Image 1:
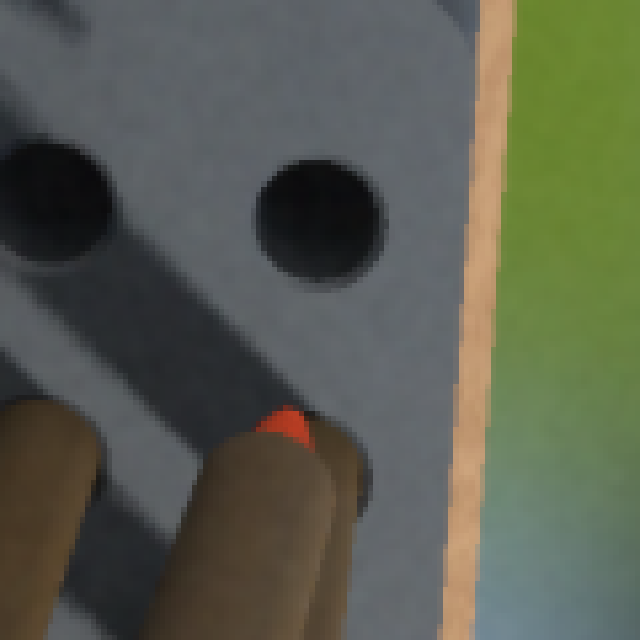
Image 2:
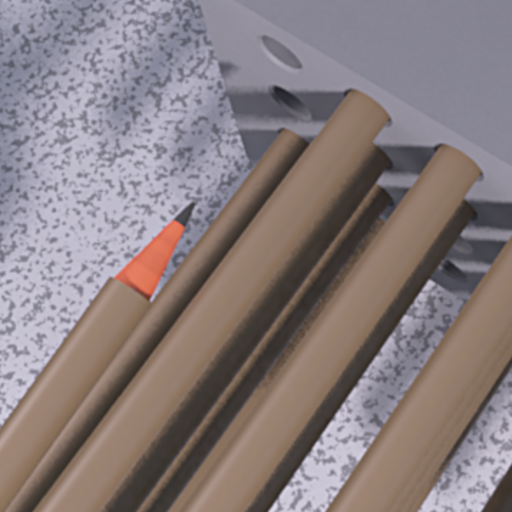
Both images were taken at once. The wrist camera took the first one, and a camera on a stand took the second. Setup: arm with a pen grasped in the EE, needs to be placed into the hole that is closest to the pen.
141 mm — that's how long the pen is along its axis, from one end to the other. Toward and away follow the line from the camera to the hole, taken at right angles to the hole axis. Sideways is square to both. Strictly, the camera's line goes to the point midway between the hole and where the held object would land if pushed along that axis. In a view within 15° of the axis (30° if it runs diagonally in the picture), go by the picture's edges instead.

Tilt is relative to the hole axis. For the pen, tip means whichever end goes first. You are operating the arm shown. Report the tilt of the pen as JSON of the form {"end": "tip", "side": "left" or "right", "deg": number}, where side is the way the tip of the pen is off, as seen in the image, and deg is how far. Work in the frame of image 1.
{"end": "tip", "side": "right", "deg": 3}

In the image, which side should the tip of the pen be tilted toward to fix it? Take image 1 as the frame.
Left

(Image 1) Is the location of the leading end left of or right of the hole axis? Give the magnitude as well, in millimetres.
left, 0.1 mm

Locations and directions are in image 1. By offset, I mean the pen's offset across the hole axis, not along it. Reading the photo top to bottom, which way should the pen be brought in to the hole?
Toward the top

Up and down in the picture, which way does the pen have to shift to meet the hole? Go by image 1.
Up

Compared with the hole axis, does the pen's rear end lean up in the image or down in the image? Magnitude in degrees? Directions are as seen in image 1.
down, 1°
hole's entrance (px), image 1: (315, 223)
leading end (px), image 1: (293, 406)
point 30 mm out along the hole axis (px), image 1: (294, 341)
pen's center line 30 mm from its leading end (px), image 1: (241, 571)
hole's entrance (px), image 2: (279, 54)
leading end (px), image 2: (193, 202)
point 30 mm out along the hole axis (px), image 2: (173, 190)
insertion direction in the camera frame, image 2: [0.55, -0.79, 0.27]
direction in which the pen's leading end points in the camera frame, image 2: [0.53, -0.81, 0.23]
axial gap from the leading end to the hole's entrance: 29.8 mm
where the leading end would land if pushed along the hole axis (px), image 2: (299, 66)
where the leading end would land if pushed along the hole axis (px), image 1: (315, 282)

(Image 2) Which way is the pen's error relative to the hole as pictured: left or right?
Right

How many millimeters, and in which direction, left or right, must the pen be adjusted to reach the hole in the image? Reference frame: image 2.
3.8 mm, left
